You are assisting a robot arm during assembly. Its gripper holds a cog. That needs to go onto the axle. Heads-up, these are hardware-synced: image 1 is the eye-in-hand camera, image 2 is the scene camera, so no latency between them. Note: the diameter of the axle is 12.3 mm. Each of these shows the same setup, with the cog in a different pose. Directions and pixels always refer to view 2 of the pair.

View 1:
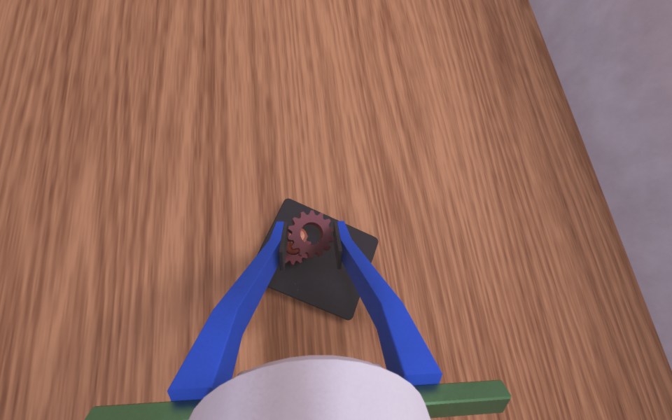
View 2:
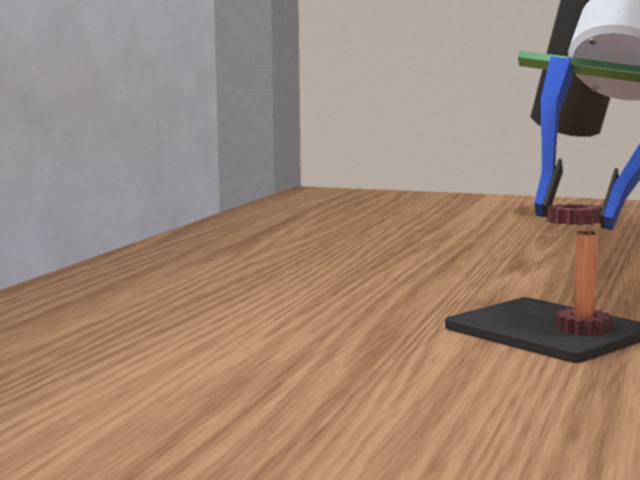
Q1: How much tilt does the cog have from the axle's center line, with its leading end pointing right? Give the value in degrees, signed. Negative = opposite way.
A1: +1.2
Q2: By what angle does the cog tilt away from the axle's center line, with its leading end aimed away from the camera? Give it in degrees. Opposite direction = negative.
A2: -1.9
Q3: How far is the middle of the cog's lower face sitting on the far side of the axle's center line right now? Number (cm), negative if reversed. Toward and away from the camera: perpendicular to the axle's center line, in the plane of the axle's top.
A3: +0.2
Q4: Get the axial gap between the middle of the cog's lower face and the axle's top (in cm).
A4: 0.4 cm

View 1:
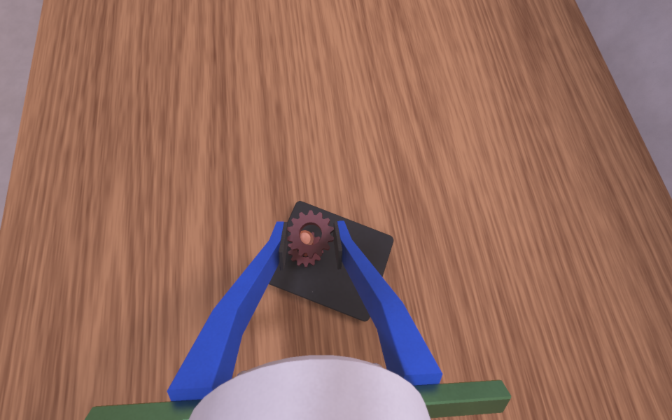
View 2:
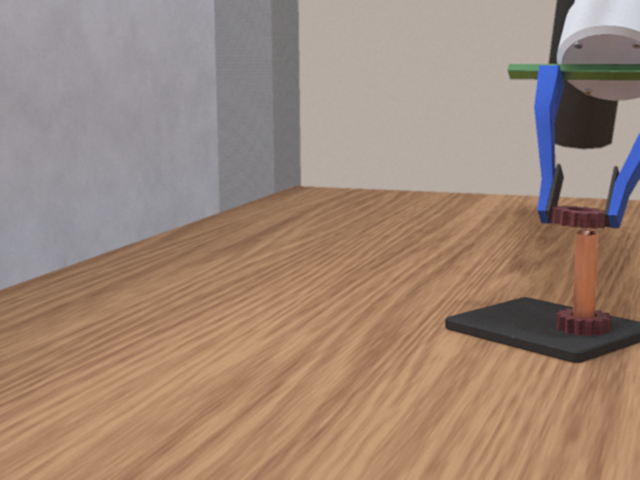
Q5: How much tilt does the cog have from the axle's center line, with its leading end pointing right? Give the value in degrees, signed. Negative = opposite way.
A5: -3.5
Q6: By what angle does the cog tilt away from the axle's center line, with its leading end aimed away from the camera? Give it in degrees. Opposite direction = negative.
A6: -1.7
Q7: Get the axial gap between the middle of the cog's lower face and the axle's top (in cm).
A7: 0.3 cm

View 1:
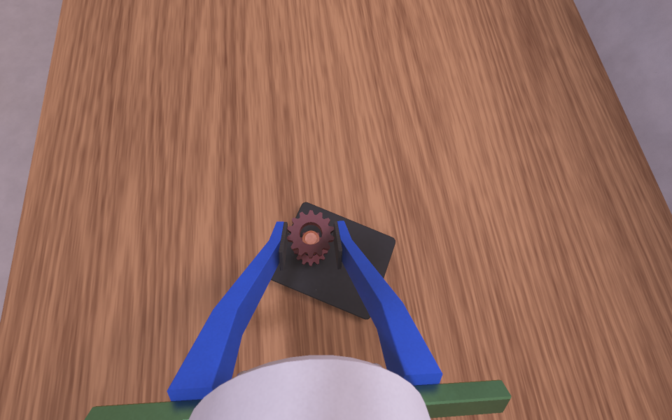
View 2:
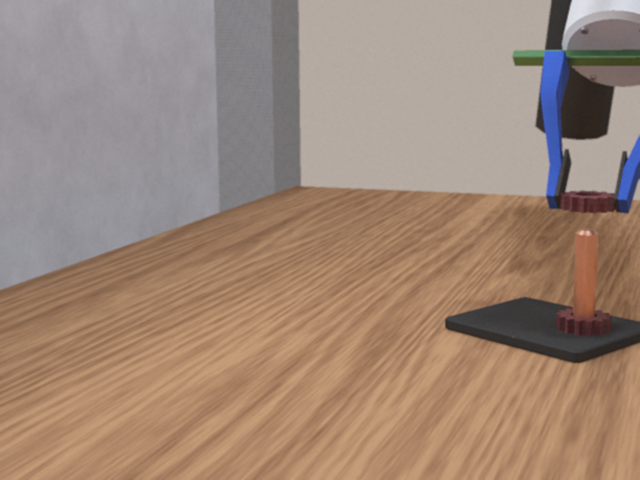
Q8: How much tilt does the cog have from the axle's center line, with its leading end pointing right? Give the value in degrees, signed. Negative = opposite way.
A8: 0.0
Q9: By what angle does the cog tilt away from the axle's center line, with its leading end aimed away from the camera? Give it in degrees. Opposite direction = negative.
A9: 0.0
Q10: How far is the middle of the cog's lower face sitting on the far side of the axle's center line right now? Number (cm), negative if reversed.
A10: 0.0
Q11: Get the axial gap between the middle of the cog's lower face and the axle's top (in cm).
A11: 1.2 cm
